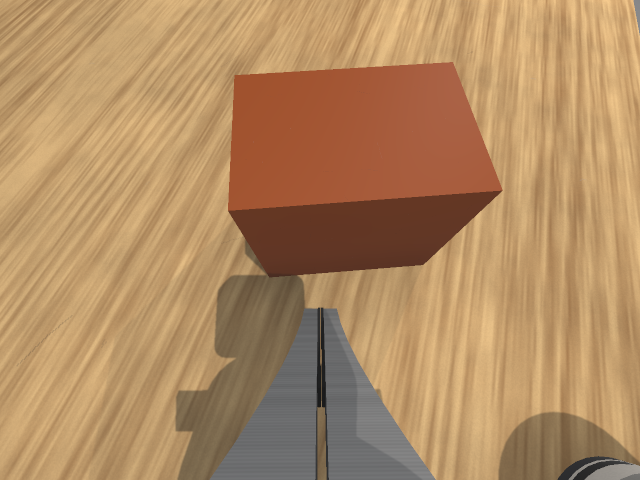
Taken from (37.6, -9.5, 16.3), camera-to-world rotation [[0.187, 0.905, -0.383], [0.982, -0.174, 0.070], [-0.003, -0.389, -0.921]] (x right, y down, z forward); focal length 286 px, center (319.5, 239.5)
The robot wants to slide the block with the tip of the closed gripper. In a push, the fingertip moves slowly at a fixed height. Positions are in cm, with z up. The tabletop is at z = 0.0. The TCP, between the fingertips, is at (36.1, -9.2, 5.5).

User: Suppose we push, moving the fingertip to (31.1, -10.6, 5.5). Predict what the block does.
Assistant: It slides, and turns clockwise by about 15° (seen from above).
